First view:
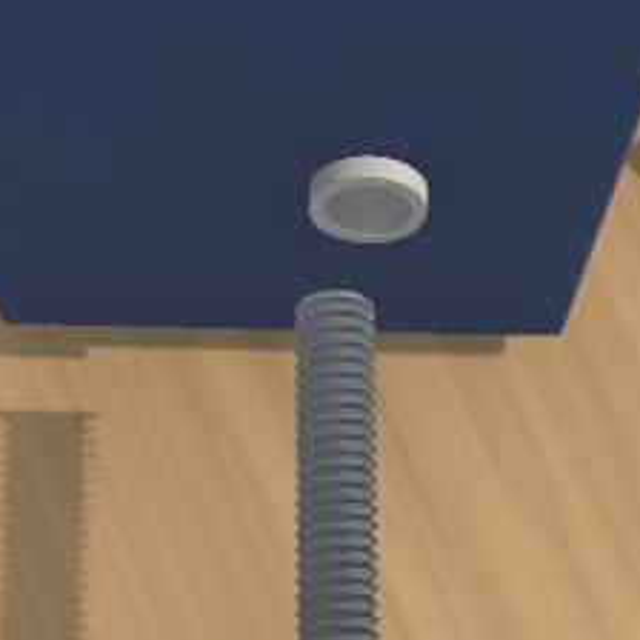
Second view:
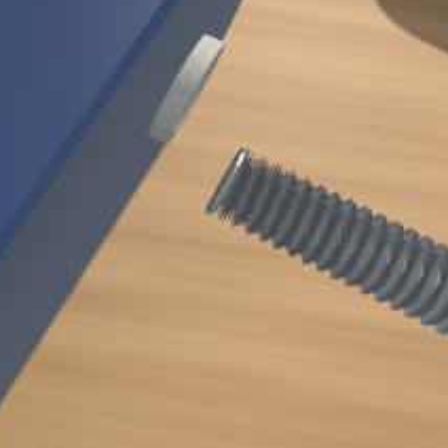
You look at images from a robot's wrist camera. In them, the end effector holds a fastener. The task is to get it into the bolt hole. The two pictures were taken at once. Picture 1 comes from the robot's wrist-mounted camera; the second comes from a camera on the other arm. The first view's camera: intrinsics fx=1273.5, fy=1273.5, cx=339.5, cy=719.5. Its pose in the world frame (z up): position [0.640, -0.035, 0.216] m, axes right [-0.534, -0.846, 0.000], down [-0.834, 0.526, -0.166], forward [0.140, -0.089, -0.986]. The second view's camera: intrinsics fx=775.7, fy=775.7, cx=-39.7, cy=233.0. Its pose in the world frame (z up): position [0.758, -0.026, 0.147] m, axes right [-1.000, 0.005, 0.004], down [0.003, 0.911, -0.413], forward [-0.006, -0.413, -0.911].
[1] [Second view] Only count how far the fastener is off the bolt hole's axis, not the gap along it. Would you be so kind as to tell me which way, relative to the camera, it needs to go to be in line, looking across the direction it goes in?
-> Toward the camera
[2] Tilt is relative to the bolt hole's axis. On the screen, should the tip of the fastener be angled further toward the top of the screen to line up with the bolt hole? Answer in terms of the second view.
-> Yes
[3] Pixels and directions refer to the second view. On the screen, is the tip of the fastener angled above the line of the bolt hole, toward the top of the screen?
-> No
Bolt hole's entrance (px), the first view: (367, 211)
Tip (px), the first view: (334, 307)
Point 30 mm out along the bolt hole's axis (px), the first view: (363, 413)
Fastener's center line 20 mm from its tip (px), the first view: (335, 437)
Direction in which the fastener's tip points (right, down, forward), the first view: [-0.01, -0.99, 0.17]
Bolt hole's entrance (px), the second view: (195, 95)
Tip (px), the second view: (223, 179)
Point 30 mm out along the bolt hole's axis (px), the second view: (389, 194)
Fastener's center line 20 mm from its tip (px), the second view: (347, 241)
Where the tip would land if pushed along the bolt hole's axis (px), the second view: (166, 149)
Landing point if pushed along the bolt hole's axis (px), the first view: (336, 246)
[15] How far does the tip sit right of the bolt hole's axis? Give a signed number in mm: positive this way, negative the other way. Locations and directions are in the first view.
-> -4.4
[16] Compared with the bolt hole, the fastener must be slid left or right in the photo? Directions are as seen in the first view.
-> Right
